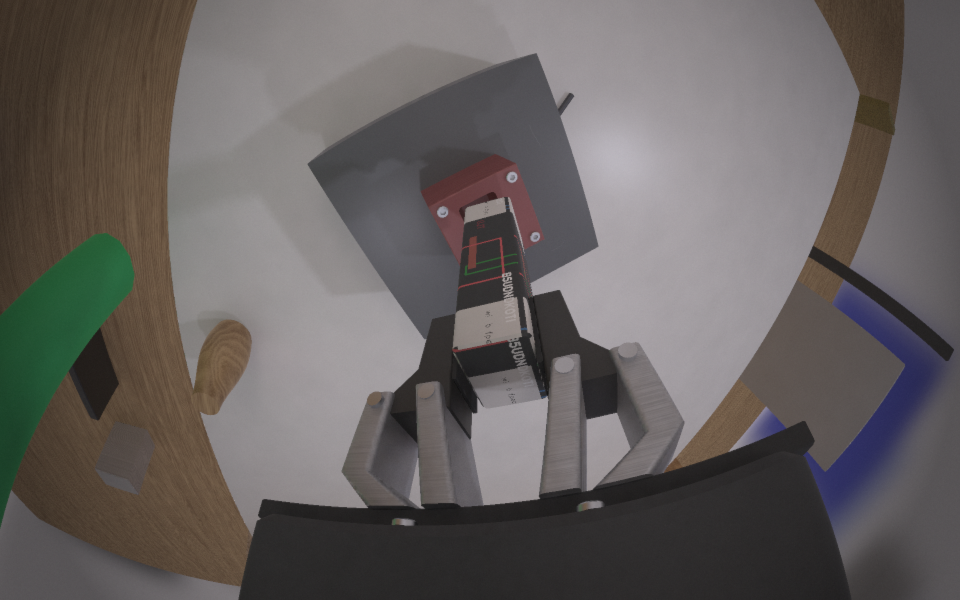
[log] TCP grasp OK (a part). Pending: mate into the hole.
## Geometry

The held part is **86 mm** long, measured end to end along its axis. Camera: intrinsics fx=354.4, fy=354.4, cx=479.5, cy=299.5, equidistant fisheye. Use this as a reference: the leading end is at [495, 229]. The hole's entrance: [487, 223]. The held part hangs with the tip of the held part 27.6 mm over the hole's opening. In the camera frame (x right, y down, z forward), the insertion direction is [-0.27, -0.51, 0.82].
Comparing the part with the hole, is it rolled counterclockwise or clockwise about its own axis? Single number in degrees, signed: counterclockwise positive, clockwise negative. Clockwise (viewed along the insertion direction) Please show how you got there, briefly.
Across its leading end, its midline runs from [475, 234] to [516, 224]
Matched to the hole, that would run from [476, 236] to [515, 222]
So it's rolled about 6° clockwise
Answer: -6

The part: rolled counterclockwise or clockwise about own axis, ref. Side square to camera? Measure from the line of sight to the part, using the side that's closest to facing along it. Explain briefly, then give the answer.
Across its leading end, its midline runs from [475, 234] to [516, 224]
Square to the camera, that would run from [474, 230] to [516, 227]
So it's rolled about 12° counterclockwise
Answer: Counterclockwise

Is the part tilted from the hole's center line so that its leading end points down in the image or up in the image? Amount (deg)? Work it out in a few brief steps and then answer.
Leading end at [495, 229]
50 mm back along its center line: [500, 296]
If it were straight, that would be at [539, 278]
The difference has a component of 16.4 px down in the image
At about 2.49 px/mm, that's 16.4 / 2.49 = 6.6 mm
Its tail end leans asin(6.6 / 50) = 8° that way, so its leading end points up in the image
Answer: Up, 8°

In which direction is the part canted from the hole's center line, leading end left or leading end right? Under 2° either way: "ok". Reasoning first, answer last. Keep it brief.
Leading end at [495, 229]
50 mm back along its center line: [500, 296]
If it were straight, that would be at [539, 278]
The difference has a component of 36.3 px left
At about 2.69 px/mm, that's 36.3 / 2.69 = 13.5 mm
Its tail end leans asin(13.5 / 50) = 16° that way, so its leading end points right
Answer: Right

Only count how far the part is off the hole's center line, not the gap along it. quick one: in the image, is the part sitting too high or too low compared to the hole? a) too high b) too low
a
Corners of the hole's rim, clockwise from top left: [457, 209], [494, 190], [514, 237], [480, 254]
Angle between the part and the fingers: 0°
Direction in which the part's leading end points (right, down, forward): [0.01, -0.63, 0.77]
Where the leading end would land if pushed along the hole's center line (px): [480, 212]
